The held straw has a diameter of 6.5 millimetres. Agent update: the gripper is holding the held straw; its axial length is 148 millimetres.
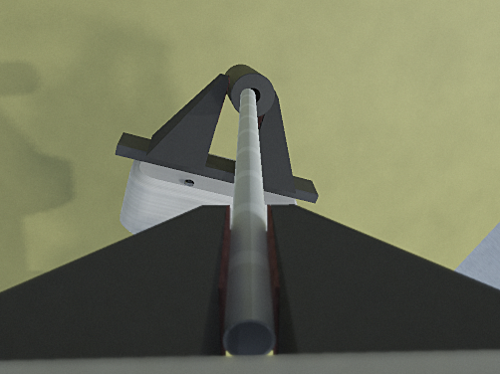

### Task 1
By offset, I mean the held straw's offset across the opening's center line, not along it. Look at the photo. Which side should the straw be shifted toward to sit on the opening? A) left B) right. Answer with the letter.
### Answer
B

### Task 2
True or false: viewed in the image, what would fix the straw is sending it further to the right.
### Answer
True

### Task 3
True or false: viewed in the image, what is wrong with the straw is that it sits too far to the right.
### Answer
False

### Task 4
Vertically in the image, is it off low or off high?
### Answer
High

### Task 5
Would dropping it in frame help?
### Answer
Yes

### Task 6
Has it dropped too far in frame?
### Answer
No

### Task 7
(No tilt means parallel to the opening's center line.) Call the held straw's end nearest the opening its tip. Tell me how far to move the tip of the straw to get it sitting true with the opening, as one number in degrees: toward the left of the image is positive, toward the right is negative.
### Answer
7°

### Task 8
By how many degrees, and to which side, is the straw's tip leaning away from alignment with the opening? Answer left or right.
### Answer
7 degrees, right

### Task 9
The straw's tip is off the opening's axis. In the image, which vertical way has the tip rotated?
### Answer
Up

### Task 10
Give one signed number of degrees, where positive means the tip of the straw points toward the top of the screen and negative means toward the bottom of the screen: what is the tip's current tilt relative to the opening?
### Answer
3

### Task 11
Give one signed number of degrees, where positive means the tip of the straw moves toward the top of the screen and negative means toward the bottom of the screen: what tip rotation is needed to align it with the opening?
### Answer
-3
